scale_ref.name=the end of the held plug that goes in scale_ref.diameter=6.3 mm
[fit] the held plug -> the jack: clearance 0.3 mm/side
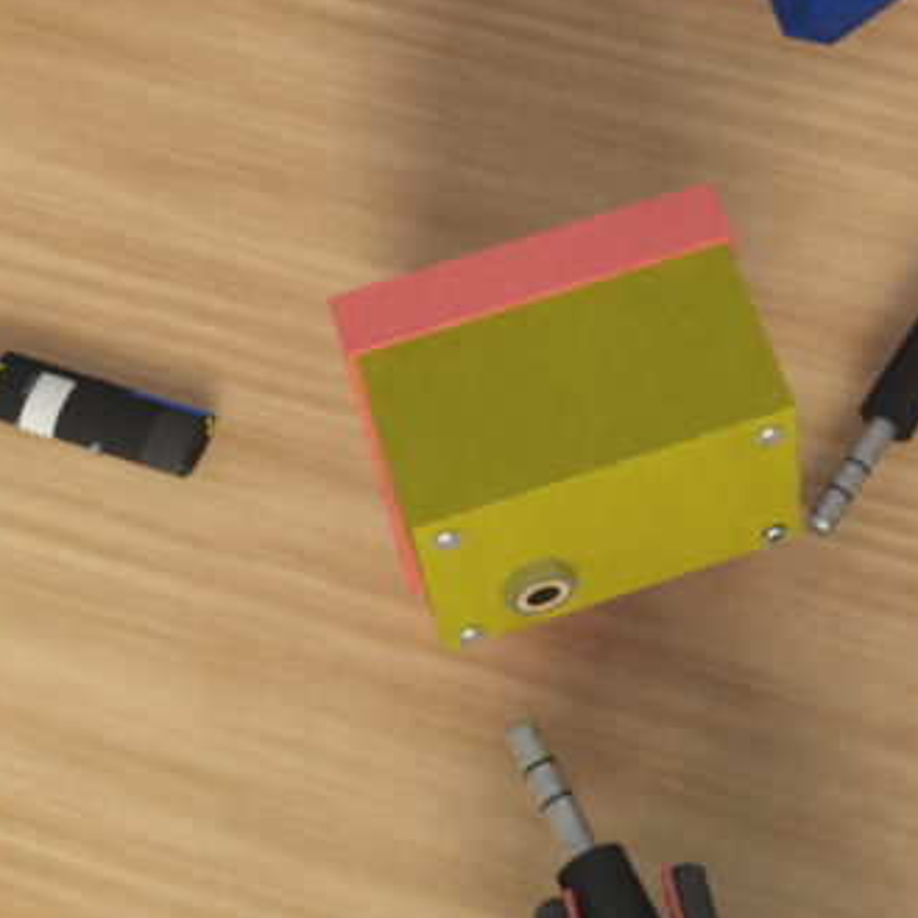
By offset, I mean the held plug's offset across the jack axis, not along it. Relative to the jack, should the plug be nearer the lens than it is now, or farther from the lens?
Nearer
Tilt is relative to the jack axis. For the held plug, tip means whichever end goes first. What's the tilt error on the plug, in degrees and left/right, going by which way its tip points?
8° left
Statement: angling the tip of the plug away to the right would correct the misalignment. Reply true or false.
true
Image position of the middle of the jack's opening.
(543, 596)
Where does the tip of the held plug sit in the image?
(519, 726)
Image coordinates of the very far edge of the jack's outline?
(545, 604)
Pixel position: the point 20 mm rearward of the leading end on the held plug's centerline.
(565, 817)
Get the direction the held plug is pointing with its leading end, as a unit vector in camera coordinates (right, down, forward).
[-0.47, -0.74, 0.48]
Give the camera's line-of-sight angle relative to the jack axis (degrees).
63
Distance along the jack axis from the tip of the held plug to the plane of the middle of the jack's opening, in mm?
19.9 mm
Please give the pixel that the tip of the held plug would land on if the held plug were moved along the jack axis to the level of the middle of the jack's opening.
(488, 635)
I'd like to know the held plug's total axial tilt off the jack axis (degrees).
8
